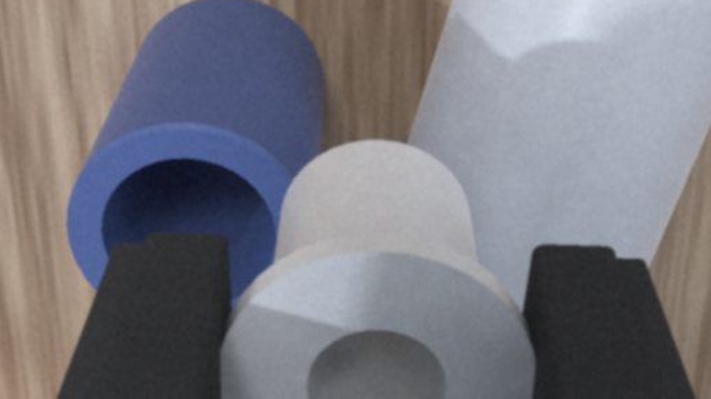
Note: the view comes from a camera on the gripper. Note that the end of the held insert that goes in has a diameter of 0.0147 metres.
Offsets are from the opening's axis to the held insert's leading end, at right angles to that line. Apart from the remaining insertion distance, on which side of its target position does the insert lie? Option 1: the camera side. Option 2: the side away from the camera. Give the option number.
1
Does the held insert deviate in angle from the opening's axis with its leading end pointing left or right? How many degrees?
0°
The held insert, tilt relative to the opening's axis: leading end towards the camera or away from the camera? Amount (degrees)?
0°
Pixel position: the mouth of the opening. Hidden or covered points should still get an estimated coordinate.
x=188, y=234
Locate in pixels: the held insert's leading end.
x=375, y=224
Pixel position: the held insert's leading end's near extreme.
x=390, y=141
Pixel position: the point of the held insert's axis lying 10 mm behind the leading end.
x=375, y=302
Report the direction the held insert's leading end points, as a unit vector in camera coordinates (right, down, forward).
[0.02, -0.38, 0.92]
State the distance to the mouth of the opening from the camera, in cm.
9.8 cm
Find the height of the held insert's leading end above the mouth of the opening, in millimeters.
6.9
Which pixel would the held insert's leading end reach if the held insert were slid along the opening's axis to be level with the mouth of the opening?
x=374, y=179
